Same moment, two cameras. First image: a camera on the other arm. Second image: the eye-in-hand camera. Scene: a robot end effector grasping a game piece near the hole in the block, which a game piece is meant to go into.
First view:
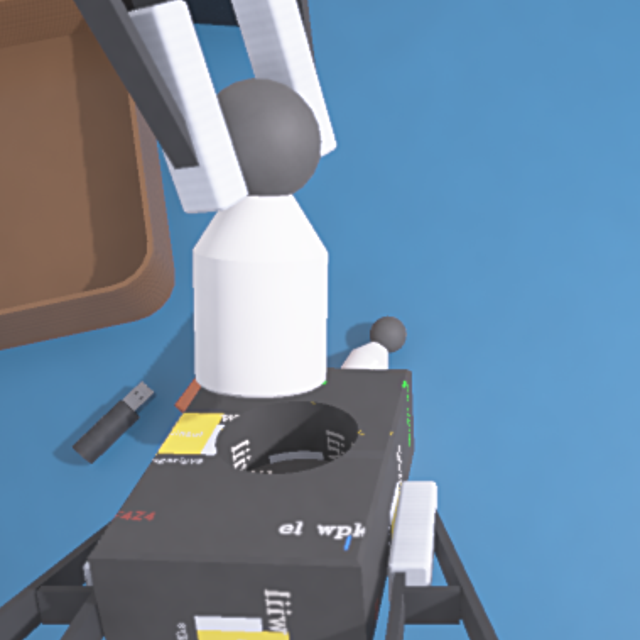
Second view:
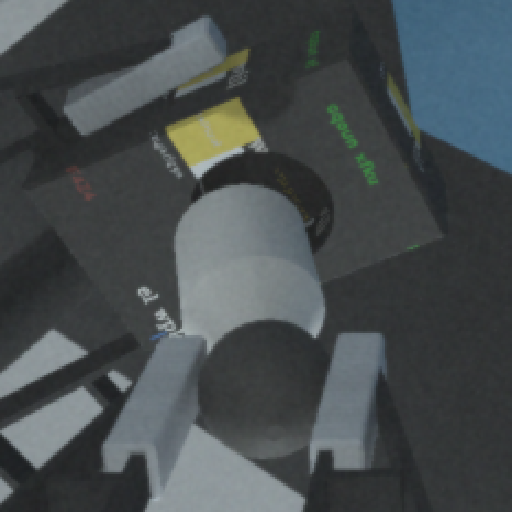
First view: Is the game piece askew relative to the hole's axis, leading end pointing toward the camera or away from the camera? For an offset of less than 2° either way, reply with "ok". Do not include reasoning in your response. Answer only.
toward
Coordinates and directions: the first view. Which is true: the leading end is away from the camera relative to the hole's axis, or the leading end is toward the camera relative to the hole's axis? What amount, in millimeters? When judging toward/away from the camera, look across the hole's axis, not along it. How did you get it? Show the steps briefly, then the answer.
The first view: leading end at [261, 379], hole at [287, 435]
The second view: leading end at [240, 239], hole at [262, 212]
Let g be the gap along the axis, d the offset away from the first view's camera, and s the offset to the right in the first view
s ≈ -3.0 mm
In the first view it looks 8.6 mm out along the axis: 0.87 g + 0.5 d + 0.01 s = 8.6
In the second view it looks 4.4 mm out along the axis: 0.56 g - 0.66 d + 0.51 s = 4.4
Solving: g = 10.1 mm, d = -0.4 mm
Answer: toward, 0.4 mm
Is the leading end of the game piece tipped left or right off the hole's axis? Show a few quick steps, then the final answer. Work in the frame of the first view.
Leading end at [261, 379]
30 mm back along its center line: [261, 176]
If it were straight, that would be at [239, 183]
The difference has a component of 22.6 px right
At about 7.35 px/mm, that's 22.6 / 7.35 = 3.1 mm
Its rear end leans asin(3.1 / 30) = 6° that way, so its leading end points left
Answer: left
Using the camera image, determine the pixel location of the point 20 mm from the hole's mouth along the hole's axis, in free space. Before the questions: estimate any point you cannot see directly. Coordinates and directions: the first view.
[275, 316]
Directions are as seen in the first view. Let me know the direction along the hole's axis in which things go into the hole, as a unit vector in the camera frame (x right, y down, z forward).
[0.01, 0.90, 0.44]
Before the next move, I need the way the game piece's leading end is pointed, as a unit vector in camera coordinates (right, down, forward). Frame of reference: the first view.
[-0.05, 0.97, 0.25]
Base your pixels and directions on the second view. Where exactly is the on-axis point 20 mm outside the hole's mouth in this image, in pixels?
[250, 291]
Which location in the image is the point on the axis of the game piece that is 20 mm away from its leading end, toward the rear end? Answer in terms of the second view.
[254, 318]
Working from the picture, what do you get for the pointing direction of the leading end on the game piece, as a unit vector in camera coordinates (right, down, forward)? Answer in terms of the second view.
[-0.27, -0.48, 0.84]
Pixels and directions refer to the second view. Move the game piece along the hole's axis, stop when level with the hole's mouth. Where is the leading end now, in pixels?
[247, 201]
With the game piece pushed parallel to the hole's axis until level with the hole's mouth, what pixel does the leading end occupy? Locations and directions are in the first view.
[268, 438]
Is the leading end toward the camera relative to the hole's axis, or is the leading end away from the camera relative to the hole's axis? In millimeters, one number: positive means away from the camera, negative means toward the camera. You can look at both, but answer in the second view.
-1.6
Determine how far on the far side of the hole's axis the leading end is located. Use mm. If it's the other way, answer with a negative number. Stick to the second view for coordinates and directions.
-1.6
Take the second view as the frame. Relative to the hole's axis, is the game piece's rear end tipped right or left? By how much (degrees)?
right, 11°
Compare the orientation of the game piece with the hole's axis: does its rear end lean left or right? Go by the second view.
right
